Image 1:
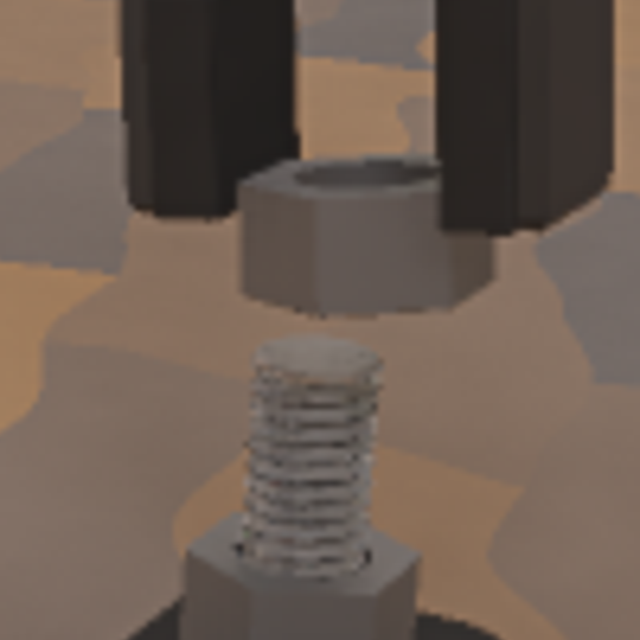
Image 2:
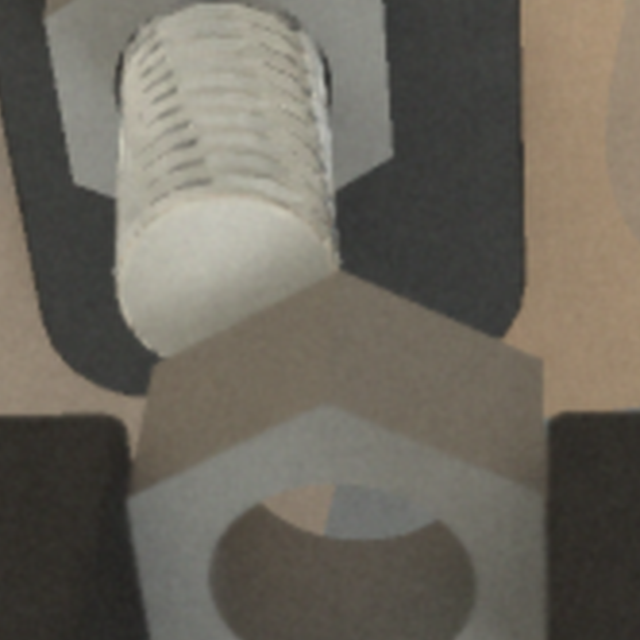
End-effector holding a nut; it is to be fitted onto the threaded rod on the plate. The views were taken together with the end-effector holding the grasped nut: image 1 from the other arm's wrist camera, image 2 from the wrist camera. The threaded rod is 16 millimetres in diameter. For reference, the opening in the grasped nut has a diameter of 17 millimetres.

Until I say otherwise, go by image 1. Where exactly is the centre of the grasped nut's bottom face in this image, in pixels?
[368, 289]
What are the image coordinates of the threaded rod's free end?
[317, 354]
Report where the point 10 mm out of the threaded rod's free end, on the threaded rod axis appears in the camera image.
[323, 276]
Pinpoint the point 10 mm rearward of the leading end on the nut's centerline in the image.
[367, 205]
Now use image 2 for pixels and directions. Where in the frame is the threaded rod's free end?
[228, 292]
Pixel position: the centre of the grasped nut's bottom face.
[355, 446]
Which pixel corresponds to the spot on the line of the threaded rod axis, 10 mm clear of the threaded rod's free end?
[230, 383]
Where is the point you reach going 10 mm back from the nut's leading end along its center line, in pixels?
[346, 547]
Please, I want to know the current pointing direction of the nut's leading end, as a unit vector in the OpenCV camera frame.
[0.03, -0.66, 0.75]
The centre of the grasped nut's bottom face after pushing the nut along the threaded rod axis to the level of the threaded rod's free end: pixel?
[346, 345]
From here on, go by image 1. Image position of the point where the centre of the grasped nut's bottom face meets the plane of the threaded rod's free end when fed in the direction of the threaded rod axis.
[361, 379]
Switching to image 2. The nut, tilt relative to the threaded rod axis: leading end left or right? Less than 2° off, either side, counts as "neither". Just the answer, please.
Right
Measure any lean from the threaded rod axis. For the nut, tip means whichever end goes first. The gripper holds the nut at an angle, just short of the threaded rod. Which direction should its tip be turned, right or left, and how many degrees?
Left, 7 degrees
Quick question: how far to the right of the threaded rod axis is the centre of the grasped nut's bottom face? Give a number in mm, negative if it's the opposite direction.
+8
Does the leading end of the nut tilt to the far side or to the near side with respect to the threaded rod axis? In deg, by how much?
Far side, 1°
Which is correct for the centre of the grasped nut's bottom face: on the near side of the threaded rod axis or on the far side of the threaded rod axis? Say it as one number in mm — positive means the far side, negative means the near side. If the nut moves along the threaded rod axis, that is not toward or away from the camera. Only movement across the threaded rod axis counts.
+5
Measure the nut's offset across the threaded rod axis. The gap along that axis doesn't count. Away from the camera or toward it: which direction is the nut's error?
Away from the camera.
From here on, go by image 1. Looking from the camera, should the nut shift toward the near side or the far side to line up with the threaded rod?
Far side
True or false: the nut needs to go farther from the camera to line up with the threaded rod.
True
